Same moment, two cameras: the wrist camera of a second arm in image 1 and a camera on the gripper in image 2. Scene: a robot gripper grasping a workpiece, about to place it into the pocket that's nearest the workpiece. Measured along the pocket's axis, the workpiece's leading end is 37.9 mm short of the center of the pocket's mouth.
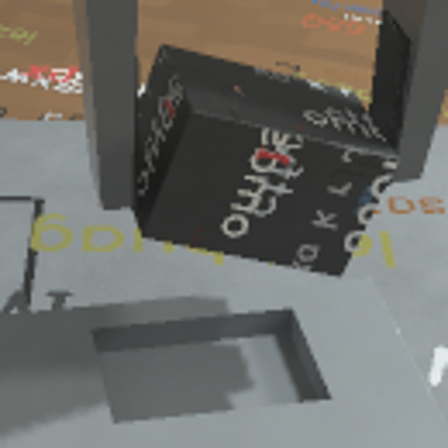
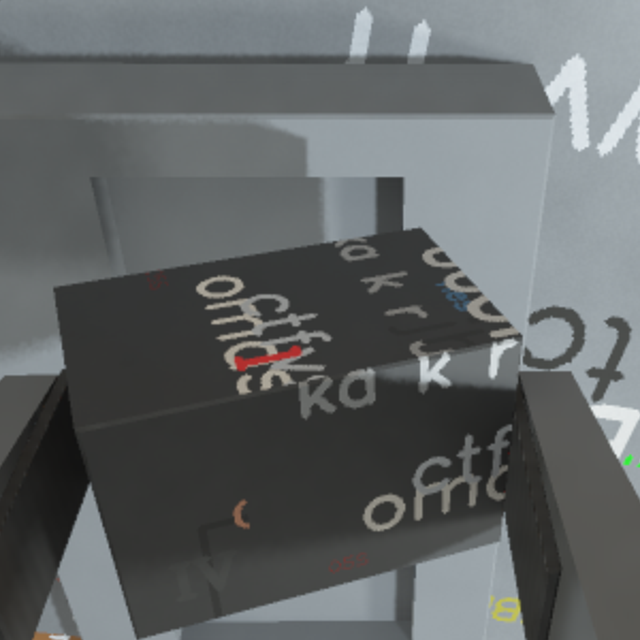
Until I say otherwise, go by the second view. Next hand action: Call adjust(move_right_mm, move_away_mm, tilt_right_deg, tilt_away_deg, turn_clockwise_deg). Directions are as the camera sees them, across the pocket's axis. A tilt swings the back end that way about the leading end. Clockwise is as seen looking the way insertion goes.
adjust(-2.7, 7.7, -18, 7, 0)
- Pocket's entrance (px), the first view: (207, 363)
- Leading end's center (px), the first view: (226, 220)
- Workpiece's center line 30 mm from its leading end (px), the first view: (274, 109)
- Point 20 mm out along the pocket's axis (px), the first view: (210, 299)
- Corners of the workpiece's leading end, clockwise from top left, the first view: (115, 164), (301, 204), (341, 278), (141, 238)
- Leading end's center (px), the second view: (258, 358)
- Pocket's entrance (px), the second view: (257, 273)
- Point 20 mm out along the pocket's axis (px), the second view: (245, 332)
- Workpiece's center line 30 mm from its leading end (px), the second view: (317, 483)
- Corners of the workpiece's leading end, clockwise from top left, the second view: (52, 285), (419, 226), (415, 414), (107, 483)
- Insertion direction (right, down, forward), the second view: [-0.01, -0.67, 0.75]
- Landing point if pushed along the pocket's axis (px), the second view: (279, 238)
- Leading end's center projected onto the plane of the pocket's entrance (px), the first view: (219, 344)
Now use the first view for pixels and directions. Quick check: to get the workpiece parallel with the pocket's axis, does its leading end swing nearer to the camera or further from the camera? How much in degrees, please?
Further, 7 deg
